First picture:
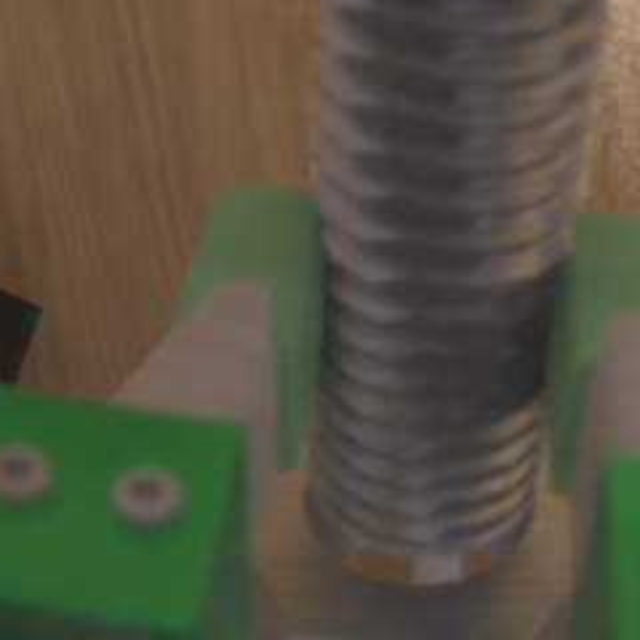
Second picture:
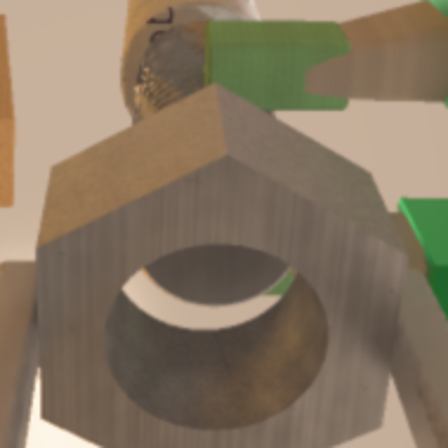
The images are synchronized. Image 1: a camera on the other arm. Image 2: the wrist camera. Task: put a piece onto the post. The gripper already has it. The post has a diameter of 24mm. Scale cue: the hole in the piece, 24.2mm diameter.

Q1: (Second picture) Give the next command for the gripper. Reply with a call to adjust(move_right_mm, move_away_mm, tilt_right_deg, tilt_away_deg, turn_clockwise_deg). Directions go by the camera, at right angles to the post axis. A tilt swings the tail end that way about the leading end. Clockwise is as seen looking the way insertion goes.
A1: adjust(1.5, 0.3, 0, -4, 0)
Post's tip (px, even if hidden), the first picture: (422, 475)
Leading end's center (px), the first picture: (419, 497)
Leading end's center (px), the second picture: (206, 248)
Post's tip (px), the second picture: (216, 231)
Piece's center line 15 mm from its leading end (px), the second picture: (213, 314)
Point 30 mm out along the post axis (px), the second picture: (231, 353)
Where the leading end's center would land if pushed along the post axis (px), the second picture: (204, 231)
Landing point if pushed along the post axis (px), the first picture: (422, 464)
